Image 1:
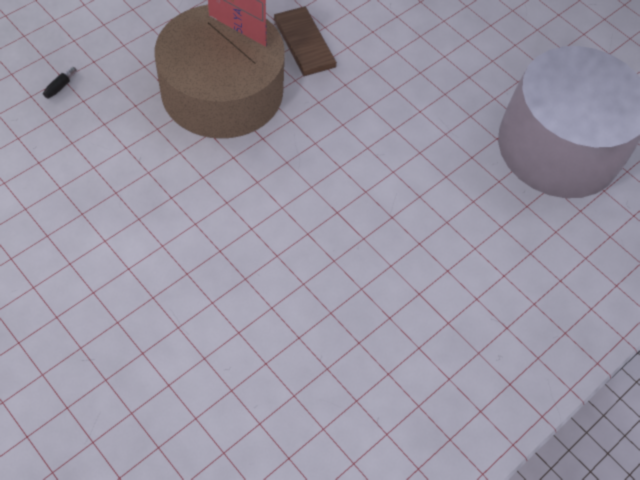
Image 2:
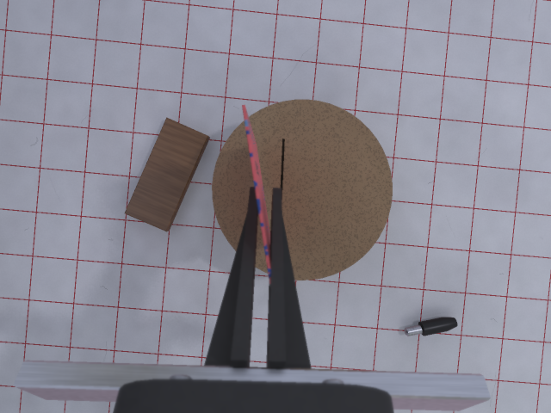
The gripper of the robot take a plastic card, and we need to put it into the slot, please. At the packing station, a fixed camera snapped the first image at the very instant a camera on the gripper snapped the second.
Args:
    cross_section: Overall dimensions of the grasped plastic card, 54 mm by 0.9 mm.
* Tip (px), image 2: (263, 195)
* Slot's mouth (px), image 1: (231, 42)
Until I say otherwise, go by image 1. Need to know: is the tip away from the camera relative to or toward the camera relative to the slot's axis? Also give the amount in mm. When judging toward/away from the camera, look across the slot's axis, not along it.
Away, 9 mm
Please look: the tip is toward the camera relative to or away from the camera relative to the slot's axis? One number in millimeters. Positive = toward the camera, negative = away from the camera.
-9
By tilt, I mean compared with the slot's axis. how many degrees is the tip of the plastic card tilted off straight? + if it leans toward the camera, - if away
+1.9°
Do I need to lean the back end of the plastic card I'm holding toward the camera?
Yes.
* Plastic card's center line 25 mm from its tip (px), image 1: (236, 5)
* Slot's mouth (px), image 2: (281, 189)
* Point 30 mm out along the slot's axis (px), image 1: (230, 13)
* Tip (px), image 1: (237, 30)
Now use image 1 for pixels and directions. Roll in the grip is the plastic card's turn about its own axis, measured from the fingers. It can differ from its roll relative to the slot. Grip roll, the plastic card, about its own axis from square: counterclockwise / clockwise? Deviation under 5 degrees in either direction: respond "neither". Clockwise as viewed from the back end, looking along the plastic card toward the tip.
Counterclockwise
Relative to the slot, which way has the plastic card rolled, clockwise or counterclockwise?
Counterclockwise
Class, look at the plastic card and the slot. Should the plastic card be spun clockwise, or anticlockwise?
clockwise
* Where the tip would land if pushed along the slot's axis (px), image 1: (237, 34)
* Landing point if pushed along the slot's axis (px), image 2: (263, 195)
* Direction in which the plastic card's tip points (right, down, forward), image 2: [-0.02, -0.05, 1.00]
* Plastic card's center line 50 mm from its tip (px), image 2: (261, 198)
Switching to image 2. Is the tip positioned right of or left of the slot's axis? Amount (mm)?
Left, 9 mm
